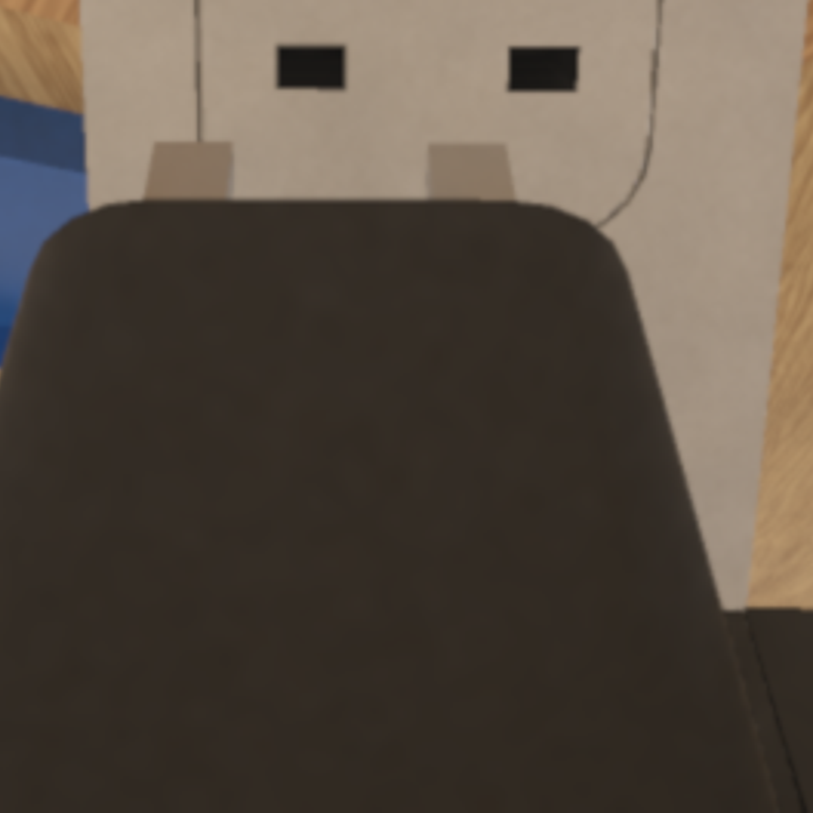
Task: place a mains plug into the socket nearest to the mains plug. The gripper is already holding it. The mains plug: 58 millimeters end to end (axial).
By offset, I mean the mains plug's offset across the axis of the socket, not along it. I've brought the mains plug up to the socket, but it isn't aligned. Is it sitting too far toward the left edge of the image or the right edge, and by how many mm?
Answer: The left edge, 9 mm

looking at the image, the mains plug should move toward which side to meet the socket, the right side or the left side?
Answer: the right side

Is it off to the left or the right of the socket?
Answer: left

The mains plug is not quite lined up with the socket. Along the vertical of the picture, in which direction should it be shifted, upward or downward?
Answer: Upward

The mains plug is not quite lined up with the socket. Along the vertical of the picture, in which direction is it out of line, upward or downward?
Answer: Downward

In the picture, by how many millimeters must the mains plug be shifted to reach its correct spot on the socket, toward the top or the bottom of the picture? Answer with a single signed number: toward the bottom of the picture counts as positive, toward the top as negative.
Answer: -4 mm

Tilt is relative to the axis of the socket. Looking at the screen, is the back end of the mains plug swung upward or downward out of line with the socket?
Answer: downward

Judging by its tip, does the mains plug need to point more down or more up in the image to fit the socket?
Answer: down

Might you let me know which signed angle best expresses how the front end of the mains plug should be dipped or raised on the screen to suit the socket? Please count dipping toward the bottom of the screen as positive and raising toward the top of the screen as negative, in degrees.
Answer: +22°
